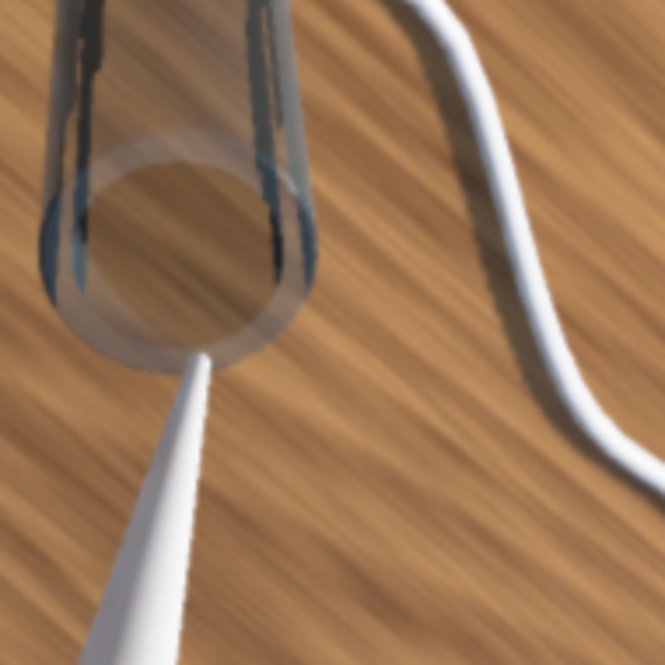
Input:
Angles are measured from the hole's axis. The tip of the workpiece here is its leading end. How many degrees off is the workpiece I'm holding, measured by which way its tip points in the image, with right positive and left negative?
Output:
8.4°

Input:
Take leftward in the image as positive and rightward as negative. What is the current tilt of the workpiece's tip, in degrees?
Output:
-8.4°

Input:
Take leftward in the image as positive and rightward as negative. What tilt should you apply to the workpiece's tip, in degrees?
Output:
8.4°

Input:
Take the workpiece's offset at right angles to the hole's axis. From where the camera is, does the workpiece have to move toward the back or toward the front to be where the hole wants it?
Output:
front

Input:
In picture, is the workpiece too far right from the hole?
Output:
Yes
